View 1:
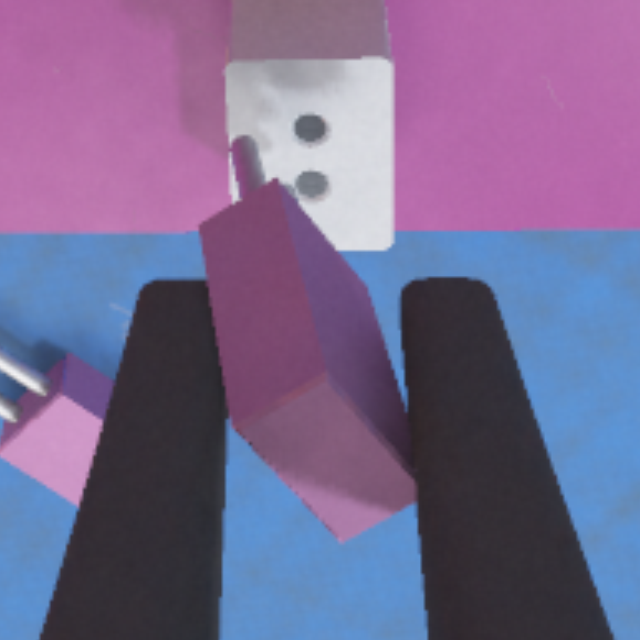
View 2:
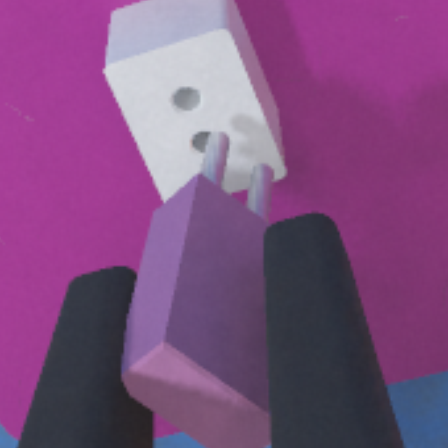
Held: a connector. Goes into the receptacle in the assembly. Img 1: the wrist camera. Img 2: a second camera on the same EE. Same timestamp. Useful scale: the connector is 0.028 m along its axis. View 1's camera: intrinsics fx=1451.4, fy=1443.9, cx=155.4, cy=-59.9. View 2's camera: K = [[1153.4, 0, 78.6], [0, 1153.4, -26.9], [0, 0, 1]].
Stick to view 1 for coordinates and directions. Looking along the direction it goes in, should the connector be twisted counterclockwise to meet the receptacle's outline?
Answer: No.
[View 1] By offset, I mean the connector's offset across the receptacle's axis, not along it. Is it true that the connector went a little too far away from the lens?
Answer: No
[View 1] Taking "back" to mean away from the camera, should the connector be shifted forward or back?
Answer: back
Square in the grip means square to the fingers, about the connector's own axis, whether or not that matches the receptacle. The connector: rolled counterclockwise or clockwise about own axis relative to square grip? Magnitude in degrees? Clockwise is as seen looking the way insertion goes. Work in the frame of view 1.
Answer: counterclockwise, 31°
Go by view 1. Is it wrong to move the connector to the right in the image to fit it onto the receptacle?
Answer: No
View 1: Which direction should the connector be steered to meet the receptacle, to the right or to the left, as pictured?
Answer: It should be steered to the right.
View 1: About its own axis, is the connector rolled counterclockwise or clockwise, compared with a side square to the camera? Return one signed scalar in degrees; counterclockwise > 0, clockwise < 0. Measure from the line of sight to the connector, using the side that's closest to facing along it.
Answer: 22
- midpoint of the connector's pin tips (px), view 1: [262, 170]
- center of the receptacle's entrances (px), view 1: [310, 158]
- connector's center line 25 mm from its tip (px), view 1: [324, 421]
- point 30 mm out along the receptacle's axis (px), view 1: [318, 462]
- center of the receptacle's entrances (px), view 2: [196, 122]
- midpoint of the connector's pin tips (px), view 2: [240, 156]
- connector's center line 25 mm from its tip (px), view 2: [205, 373]
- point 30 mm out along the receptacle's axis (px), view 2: [201, 360]
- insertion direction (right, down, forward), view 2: [0.08, -0.44, 0.90]
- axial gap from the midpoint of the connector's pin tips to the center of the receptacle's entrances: 4.3 mm
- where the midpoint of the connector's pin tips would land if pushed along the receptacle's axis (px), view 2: [238, 129]
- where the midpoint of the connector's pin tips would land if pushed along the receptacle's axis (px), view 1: [263, 137]
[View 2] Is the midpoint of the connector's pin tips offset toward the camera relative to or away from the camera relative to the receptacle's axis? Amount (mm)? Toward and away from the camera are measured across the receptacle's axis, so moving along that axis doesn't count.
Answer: away, 0.9 mm
